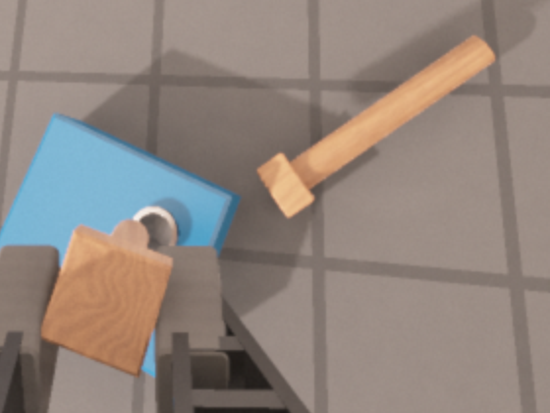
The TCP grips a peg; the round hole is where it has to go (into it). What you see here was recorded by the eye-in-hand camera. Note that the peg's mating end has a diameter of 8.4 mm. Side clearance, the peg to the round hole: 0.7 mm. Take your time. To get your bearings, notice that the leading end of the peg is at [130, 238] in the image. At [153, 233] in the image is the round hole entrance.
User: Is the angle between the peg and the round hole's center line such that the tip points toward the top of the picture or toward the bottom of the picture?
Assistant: up
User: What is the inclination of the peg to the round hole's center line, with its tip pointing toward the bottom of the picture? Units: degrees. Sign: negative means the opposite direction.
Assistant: -3.2
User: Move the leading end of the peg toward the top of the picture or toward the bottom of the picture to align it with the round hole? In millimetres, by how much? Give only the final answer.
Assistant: up, 0.4 mm
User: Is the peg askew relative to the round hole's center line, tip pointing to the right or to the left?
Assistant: left
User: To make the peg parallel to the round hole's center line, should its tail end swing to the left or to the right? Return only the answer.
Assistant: left
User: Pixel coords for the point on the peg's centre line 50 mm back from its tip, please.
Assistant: [115, 276]
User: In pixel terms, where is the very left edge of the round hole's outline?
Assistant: [134, 232]
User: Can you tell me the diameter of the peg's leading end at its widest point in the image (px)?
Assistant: 39 px
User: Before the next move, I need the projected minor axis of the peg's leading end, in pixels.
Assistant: 36 px
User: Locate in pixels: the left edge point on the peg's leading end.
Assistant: [112, 238]
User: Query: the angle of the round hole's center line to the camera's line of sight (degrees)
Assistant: 13.0°
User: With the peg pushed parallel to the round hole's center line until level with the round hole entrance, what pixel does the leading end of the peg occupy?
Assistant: [145, 234]
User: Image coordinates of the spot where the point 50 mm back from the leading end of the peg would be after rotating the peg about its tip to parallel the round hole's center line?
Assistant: [55, 256]
